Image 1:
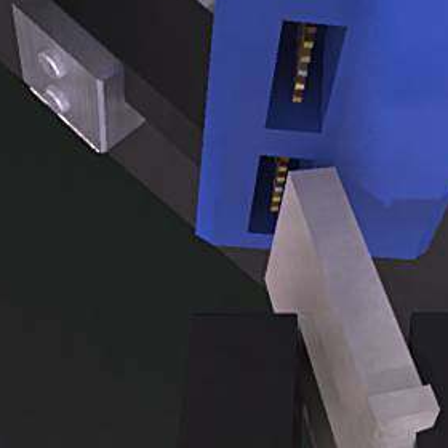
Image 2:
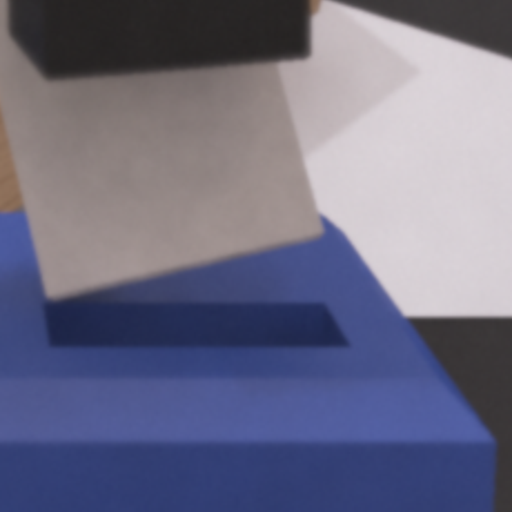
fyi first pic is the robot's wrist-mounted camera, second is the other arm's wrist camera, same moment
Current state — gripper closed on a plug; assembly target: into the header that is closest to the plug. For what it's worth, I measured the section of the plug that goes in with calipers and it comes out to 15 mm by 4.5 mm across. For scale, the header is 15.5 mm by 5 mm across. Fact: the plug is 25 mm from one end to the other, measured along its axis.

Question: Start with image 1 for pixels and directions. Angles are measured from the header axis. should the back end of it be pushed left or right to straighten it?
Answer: left

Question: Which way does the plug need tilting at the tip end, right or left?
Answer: Right

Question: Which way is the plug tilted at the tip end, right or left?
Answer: Left

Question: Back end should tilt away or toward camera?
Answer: away

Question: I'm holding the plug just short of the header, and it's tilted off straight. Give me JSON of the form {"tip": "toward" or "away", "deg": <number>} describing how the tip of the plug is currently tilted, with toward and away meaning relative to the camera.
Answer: {"tip": "away", "deg": 13}

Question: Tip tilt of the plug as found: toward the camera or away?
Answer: As found, the tip is tilted 13° away from the camera.

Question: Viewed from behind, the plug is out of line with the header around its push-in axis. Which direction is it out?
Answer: Clockwise

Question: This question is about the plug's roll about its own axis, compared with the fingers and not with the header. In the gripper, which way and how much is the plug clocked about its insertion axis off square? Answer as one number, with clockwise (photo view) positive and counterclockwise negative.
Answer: 12°

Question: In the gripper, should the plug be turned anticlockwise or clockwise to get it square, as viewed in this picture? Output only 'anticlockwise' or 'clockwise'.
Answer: anticlockwise

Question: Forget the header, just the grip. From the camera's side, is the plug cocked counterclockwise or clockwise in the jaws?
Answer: clockwise

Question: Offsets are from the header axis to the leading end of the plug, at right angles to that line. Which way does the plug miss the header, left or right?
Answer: right

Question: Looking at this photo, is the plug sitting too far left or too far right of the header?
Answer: It's sitting too far right.

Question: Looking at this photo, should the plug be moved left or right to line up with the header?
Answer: It should be moved left.
